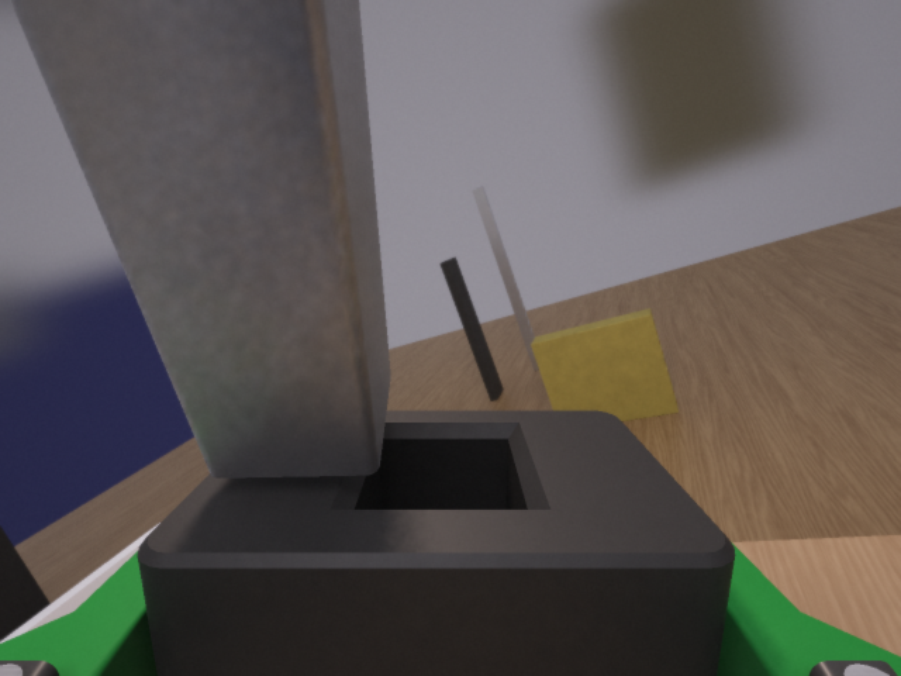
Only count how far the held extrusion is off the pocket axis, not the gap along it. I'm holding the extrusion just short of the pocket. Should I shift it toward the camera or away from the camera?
I should shift it toward the camera.
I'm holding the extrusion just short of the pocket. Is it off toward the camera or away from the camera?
It's off away from the camera.
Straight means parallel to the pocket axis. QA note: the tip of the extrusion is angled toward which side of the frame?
Right
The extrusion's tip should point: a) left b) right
a
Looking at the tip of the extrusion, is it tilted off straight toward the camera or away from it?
Away
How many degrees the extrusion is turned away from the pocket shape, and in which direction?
2° counterclockwise
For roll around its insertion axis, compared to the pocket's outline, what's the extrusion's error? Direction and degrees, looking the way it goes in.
Counterclockwise 2°
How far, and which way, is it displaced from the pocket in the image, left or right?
17.3 mm left
